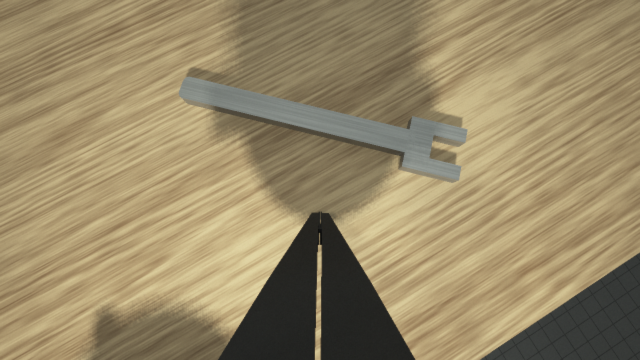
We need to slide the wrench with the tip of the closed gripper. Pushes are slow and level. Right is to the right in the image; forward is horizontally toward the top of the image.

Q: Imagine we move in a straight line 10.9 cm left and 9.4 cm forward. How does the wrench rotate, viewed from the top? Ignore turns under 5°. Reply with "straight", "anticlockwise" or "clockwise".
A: straight
